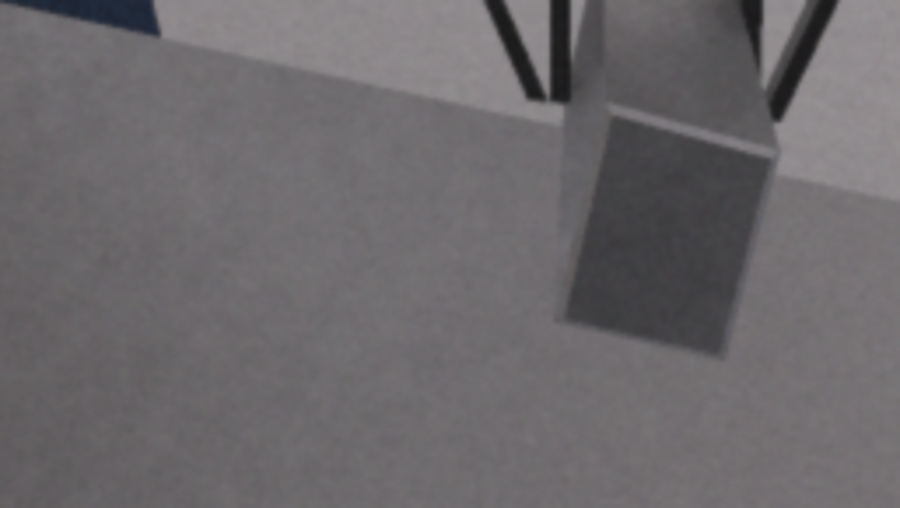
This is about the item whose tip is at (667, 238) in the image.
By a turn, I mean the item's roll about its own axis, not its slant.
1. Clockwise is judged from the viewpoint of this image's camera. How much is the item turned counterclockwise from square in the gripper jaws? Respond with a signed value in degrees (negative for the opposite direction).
-11.4

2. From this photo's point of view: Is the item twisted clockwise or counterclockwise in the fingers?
Clockwise
